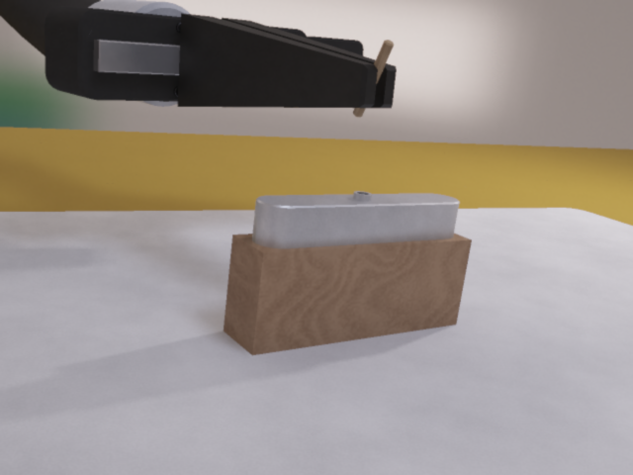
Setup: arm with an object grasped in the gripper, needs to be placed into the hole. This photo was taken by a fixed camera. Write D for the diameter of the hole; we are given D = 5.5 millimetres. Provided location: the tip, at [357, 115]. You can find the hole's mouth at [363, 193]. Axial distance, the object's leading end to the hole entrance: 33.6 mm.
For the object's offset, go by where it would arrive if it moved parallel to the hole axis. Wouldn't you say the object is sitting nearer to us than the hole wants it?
Yes
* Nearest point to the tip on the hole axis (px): [374, 115]

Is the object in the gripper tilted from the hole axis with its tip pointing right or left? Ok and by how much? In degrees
15° left

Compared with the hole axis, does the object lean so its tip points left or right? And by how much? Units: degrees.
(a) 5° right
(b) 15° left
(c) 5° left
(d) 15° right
b

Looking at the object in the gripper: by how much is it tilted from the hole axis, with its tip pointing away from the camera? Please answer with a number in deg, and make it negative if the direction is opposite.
25

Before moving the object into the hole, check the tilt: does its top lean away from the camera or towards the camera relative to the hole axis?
Towards
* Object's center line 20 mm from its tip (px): [375, 74]
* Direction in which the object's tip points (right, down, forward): [-0.32, 0.71, 0.63]
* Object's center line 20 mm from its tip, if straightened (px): [363, 65]
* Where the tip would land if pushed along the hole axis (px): [346, 194]
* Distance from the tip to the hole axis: 10.7 mm
